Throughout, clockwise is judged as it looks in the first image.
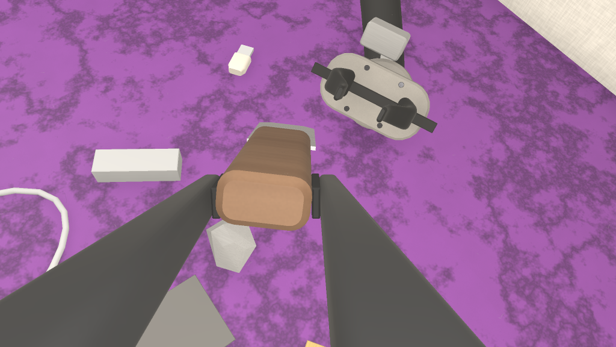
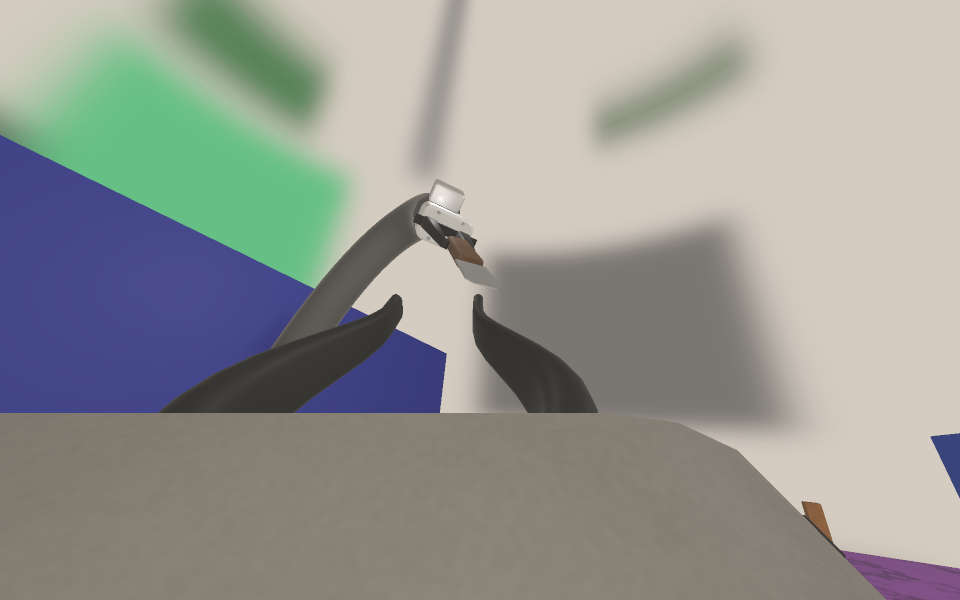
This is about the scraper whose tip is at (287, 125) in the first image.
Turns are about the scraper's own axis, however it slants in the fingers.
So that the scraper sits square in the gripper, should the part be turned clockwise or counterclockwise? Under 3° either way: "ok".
Counterclockwise
